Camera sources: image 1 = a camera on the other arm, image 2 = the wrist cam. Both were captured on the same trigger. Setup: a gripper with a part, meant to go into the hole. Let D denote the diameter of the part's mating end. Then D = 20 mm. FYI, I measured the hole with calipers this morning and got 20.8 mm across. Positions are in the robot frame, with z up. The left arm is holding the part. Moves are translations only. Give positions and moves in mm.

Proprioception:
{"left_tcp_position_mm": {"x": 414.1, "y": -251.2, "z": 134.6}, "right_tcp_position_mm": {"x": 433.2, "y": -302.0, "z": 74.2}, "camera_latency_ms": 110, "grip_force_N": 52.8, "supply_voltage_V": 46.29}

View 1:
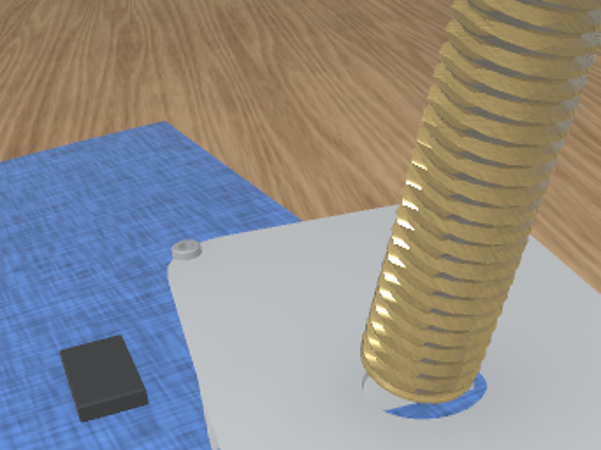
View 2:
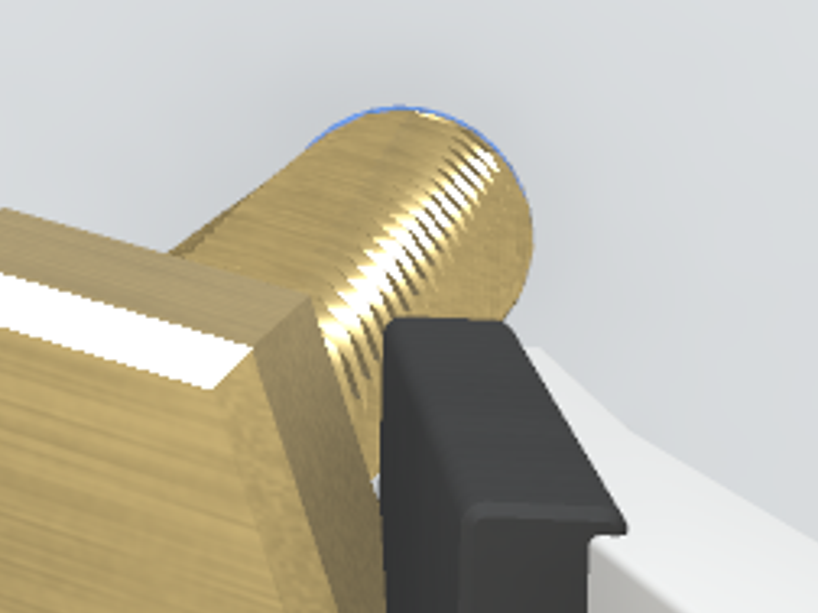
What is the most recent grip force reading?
52.8 N
